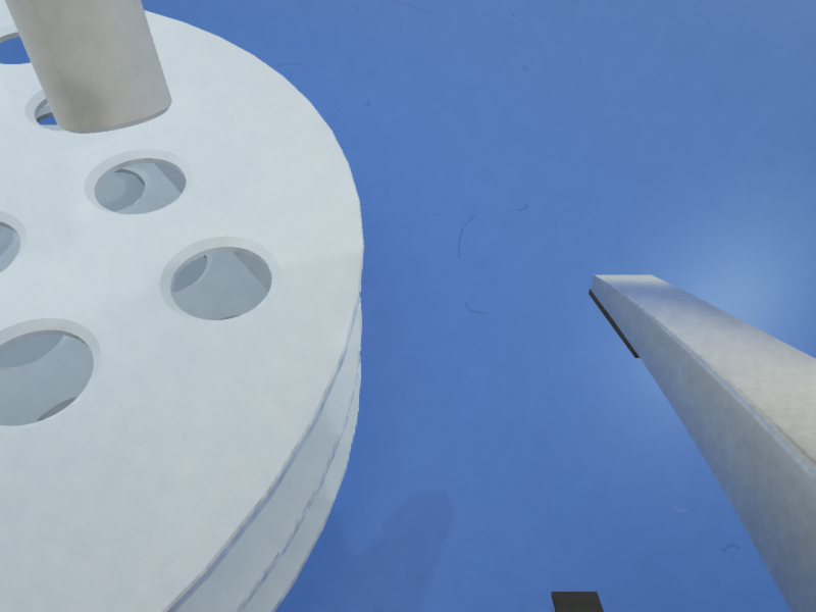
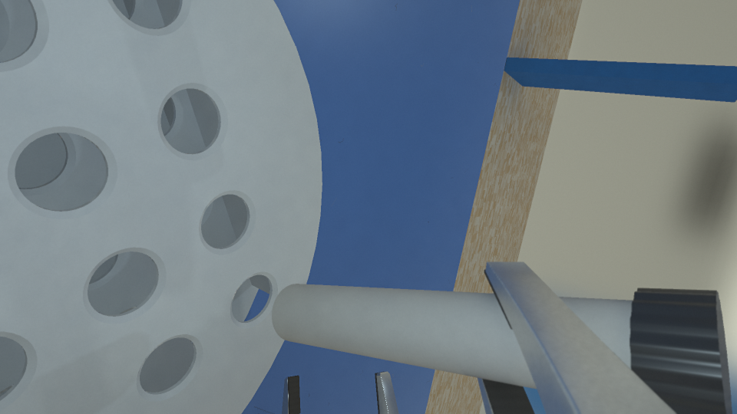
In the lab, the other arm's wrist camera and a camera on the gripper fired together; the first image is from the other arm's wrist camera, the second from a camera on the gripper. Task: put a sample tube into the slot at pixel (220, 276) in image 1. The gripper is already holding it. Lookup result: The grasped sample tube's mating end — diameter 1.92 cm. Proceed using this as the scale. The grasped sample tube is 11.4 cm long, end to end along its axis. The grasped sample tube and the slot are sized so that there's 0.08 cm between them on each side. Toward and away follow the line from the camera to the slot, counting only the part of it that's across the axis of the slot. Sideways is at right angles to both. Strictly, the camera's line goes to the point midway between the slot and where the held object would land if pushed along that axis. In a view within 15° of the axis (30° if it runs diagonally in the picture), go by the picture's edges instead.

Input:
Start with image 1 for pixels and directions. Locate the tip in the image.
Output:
(118, 117)
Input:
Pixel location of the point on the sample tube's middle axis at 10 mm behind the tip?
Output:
(96, 57)
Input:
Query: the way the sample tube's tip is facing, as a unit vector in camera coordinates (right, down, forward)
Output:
[0.11, 0.83, 0.55]
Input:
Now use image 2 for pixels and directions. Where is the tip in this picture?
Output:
(293, 311)
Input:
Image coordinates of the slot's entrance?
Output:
(255, 300)
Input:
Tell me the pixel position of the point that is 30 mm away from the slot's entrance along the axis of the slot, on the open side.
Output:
(307, 328)
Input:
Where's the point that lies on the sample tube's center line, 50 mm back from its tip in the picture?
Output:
(412, 326)
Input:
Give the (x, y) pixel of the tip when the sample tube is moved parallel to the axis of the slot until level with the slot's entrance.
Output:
(234, 280)
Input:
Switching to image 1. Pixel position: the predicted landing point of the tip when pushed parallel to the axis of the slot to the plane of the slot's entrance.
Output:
(162, 247)
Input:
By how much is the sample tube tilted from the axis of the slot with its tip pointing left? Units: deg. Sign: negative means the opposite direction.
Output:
-2.4
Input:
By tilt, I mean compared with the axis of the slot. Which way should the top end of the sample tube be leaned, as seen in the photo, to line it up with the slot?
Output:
Right
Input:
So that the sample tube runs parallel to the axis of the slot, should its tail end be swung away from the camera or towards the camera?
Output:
towards
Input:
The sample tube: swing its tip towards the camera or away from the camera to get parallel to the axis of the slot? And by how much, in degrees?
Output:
away, 19.6 deg
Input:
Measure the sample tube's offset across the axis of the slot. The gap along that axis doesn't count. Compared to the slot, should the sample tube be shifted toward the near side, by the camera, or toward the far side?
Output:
Toward the near side, 13 mm.
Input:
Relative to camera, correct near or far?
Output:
Near
